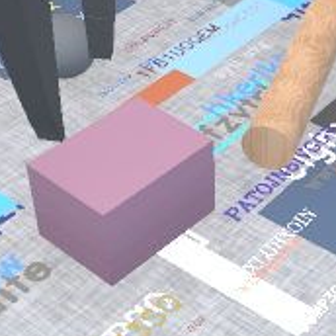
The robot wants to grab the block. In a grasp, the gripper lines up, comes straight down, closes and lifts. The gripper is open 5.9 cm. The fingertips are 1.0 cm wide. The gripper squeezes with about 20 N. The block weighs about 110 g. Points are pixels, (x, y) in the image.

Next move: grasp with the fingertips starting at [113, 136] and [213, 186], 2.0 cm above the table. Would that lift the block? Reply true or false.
true
